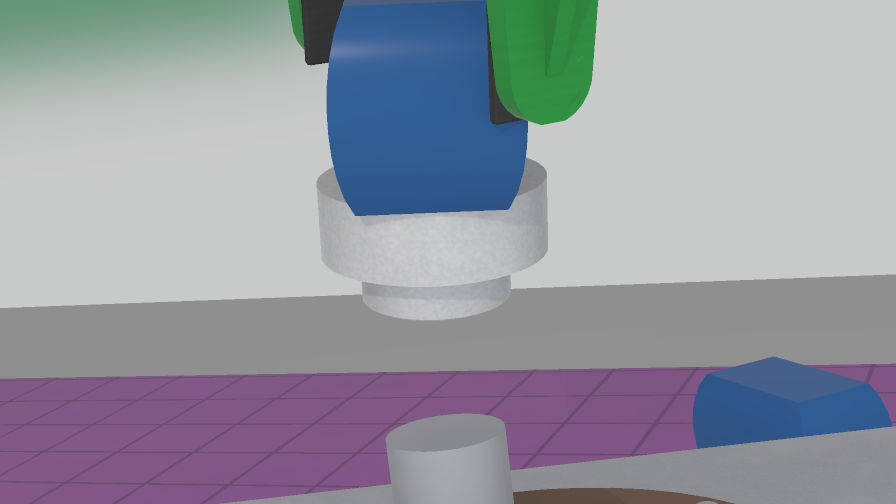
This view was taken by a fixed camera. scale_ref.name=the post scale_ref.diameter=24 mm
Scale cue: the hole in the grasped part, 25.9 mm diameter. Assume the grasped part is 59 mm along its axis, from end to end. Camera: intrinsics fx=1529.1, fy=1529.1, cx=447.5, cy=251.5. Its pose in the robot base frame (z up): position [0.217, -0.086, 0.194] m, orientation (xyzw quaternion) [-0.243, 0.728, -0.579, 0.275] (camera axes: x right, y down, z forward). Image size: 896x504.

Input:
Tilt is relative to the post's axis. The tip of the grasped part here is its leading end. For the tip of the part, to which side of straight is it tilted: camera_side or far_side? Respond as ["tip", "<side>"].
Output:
["tip", "far_side"]
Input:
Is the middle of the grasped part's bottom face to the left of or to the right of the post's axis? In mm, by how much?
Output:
right, 1.7 mm
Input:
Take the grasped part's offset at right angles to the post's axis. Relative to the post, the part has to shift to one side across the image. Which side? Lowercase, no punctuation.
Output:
left
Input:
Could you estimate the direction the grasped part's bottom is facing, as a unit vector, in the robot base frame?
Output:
[0.15, -0.05, -0.99]
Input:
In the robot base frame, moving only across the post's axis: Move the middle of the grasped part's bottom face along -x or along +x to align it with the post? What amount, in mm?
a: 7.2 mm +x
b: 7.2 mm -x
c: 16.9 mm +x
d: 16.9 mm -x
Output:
a
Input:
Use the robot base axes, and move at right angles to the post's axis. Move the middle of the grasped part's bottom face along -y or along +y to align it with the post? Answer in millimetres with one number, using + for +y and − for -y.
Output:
-4.9
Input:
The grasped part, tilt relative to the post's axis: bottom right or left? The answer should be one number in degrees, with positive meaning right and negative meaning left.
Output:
-4
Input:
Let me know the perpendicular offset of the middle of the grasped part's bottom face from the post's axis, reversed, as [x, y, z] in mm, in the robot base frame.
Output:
[7.2, -4.9, 0.0]
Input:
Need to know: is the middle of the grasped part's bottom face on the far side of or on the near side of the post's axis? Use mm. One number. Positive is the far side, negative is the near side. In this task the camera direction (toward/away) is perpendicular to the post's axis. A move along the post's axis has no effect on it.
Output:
-8.6
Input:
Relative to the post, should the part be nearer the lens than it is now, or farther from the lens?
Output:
Farther
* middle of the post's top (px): (445, 432)
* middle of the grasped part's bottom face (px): (436, 294)
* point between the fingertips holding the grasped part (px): (429, 85)
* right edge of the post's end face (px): (504, 424)
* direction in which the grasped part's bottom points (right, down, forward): [0.04, 0.95, 0.31]
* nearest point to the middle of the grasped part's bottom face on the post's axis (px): (427, 287)
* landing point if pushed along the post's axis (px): (455, 443)
